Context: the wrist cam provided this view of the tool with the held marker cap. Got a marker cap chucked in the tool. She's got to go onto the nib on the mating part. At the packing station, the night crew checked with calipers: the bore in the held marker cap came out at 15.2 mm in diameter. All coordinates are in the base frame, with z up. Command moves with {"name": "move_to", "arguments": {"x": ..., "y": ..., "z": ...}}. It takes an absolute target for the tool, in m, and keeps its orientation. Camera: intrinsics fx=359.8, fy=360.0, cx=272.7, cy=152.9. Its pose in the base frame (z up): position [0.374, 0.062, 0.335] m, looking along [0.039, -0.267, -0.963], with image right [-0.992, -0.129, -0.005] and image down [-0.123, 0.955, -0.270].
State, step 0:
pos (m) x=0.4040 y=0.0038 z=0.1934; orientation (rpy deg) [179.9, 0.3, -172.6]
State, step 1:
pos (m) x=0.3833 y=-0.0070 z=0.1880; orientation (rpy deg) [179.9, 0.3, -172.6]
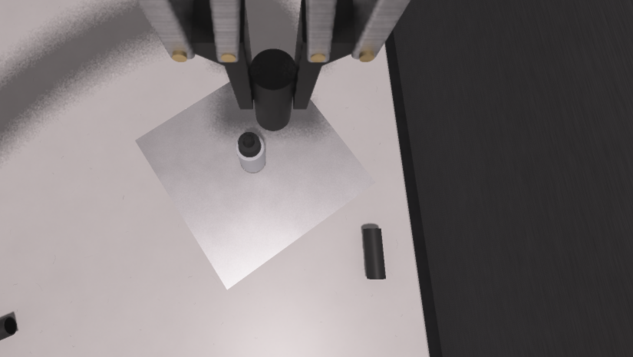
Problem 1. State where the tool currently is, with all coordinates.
x=0.3833 y=-0.0070 z=0.1880

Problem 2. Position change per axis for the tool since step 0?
x=-0.0207 y=-0.0108 z=-0.0054

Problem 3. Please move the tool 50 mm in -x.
{"name": "move_to", "arguments": {"x": 0.3333, "y": -0.0070, "z": 0.1880}}

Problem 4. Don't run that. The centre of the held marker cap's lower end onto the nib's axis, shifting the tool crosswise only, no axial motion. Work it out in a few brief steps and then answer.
Now at x=0.3833 y=-0.0070 z=0.1880
Move by x=0.0135 y=0.0073 z=0.0000
x: 0.3833 + 0.0135 = 0.3968
y: -0.0070 + 0.0073 = 0.0003
z: 0.1880 + 0.0000 = 0.1880
Final answer: {"name": "move_to", "arguments": {"x": 0.3968, "y": 0.0003, "z": 0.1880}}

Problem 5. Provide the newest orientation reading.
[179.9, 0.3, -172.6]
